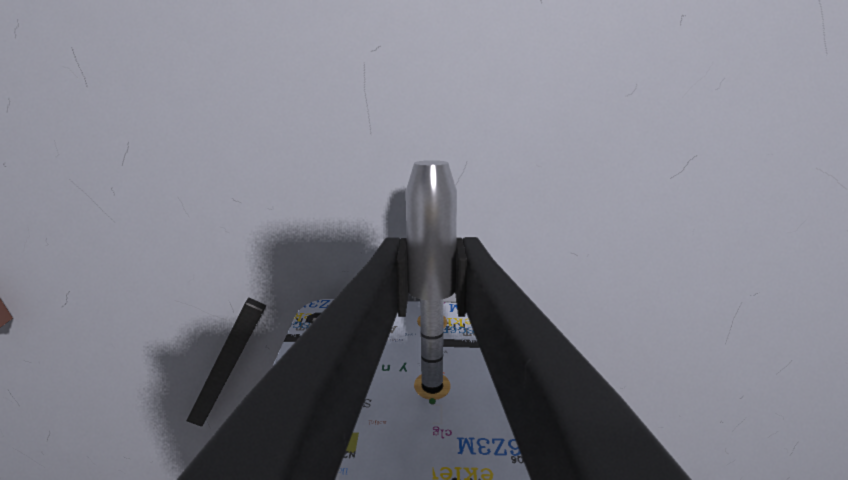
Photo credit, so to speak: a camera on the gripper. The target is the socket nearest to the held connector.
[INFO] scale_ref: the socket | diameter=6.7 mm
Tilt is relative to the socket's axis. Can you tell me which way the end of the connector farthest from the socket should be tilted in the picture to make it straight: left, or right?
Right
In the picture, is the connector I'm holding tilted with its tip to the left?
No
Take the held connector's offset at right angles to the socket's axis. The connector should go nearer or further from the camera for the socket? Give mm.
Further, 3 mm.
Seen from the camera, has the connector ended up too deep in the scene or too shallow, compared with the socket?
Too shallow
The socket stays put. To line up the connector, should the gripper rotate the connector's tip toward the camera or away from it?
Rotate the tip 10° away from the camera.
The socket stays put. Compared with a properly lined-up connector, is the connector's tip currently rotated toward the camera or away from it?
The tip is rotated 10° toward the camera.
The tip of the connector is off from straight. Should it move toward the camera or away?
away
